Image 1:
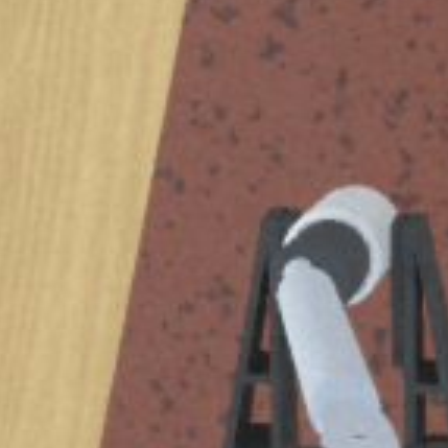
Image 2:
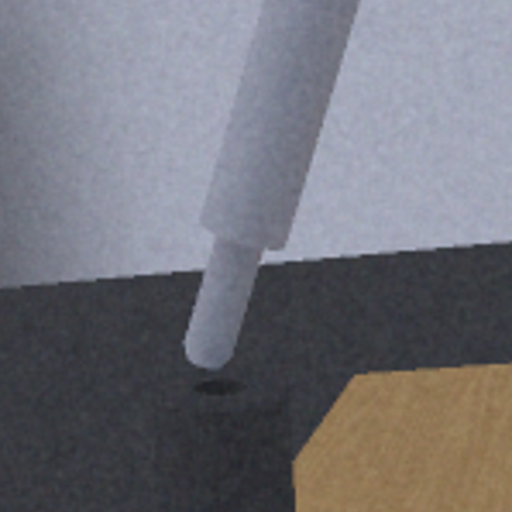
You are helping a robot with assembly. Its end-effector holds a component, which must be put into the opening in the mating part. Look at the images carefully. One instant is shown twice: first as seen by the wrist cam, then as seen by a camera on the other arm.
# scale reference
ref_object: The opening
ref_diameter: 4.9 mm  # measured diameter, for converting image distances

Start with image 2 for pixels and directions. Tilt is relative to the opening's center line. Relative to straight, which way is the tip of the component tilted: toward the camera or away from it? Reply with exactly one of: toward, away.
away
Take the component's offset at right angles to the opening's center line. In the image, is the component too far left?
Yes
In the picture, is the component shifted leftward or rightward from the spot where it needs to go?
It's shifted leftward.
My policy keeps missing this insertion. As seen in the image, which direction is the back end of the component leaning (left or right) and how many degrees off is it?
Right, 18 degrees
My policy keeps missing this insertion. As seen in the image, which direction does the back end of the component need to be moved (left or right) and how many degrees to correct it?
Left, 18 degrees
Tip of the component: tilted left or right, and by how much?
Left by 18°
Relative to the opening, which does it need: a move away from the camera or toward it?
toward
